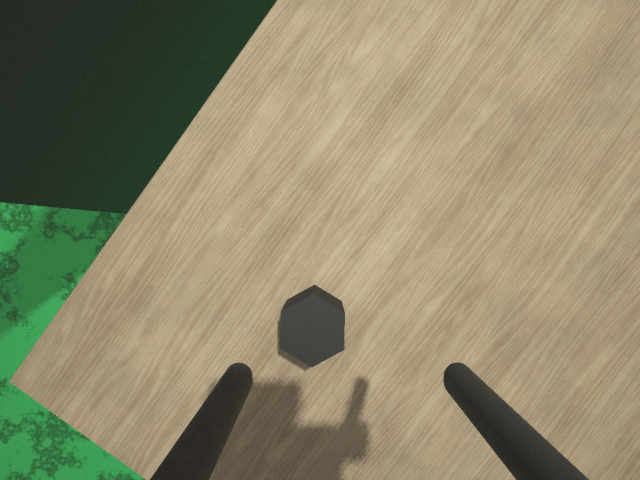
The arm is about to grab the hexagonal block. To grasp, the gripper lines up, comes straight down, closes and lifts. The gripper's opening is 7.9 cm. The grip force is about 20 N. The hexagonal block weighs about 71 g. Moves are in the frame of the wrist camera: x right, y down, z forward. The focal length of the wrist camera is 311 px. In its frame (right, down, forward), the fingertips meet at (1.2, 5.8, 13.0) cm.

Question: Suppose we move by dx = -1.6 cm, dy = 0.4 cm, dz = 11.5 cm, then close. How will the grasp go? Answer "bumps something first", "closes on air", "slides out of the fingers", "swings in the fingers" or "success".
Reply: success

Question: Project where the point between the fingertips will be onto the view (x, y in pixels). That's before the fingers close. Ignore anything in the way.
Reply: (313, 317)

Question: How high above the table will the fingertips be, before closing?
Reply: 2.4 cm

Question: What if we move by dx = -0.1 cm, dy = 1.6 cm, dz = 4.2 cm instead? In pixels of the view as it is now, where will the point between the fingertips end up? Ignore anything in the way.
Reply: (339, 372)

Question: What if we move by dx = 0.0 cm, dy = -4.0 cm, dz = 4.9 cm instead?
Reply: (339, 269)
